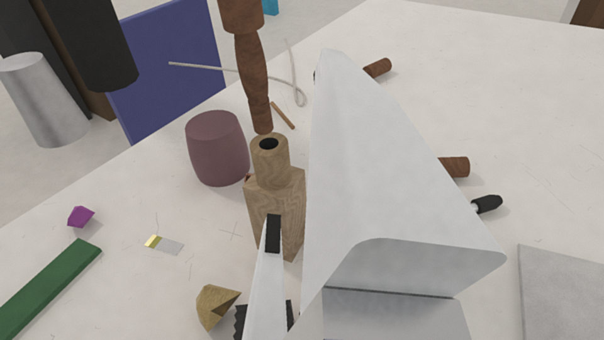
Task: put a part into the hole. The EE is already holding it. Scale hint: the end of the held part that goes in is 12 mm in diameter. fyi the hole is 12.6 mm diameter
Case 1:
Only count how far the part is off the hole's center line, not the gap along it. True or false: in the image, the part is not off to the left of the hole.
False
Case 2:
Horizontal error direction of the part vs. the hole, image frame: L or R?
L
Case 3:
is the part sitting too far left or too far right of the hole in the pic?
too far left
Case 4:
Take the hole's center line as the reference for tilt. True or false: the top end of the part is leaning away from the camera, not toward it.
False
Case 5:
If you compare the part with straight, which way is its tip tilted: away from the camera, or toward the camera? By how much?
Away from the camera, 5 degrees
